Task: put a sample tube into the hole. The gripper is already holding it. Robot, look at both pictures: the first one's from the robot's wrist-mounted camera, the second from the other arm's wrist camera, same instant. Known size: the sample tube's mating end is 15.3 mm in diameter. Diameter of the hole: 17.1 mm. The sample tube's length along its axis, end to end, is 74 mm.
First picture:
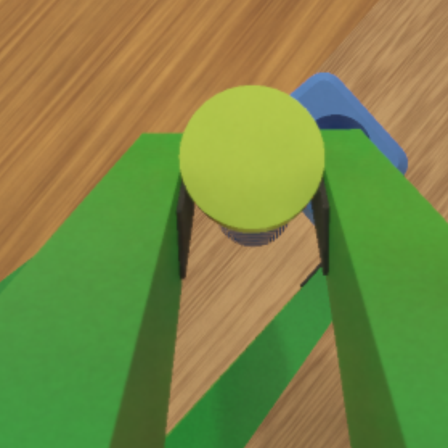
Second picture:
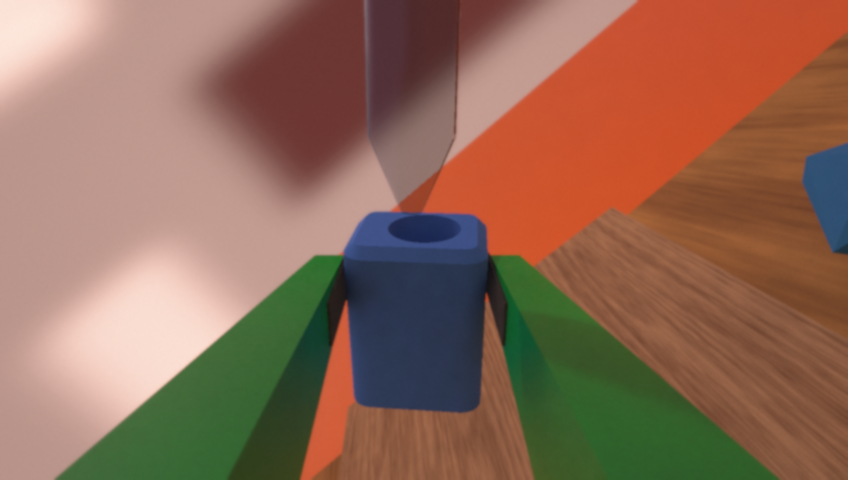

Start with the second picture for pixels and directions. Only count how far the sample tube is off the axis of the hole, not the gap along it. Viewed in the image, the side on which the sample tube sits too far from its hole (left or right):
Left
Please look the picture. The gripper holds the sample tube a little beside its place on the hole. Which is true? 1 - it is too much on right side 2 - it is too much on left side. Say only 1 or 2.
2
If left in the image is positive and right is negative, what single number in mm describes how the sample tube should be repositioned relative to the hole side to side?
-2.7 mm
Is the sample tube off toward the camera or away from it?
toward
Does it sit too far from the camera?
No.
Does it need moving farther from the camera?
Yes.
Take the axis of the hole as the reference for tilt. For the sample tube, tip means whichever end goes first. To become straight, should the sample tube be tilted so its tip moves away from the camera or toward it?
It should be tilted so its tip moves away from the camera.
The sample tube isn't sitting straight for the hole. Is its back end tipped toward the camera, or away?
Away
